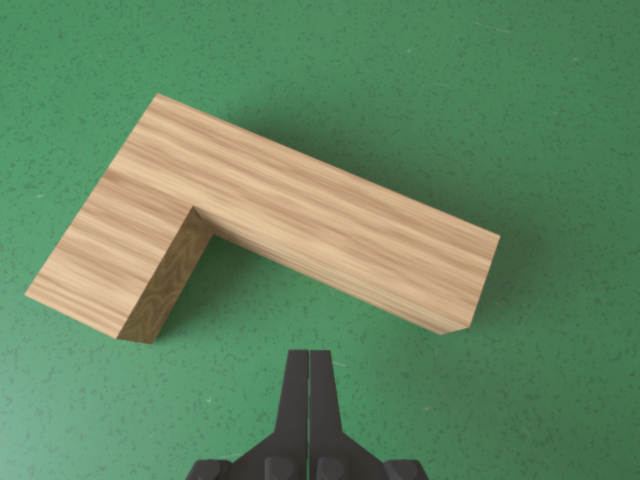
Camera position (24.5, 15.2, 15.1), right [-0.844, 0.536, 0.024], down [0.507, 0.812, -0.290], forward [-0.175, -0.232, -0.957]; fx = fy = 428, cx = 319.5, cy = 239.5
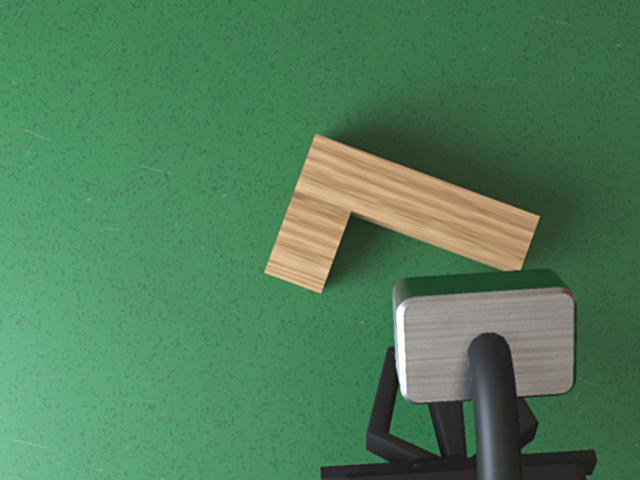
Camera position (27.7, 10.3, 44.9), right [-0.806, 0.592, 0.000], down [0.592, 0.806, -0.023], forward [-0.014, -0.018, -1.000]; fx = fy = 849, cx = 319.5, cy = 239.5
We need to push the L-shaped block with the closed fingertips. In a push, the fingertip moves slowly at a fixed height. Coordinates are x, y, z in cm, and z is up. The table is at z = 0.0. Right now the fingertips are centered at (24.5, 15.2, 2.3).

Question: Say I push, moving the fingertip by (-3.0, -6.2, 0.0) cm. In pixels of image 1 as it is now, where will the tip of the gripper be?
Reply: (285, 151)

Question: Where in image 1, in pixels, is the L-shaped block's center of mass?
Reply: (257, 228)

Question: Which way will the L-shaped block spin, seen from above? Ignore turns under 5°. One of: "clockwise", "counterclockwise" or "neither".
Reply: counterclockwise

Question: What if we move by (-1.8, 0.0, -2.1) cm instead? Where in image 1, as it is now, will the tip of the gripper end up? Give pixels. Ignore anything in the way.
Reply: (352, 337)

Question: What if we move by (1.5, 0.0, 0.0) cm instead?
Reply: (262, 396)
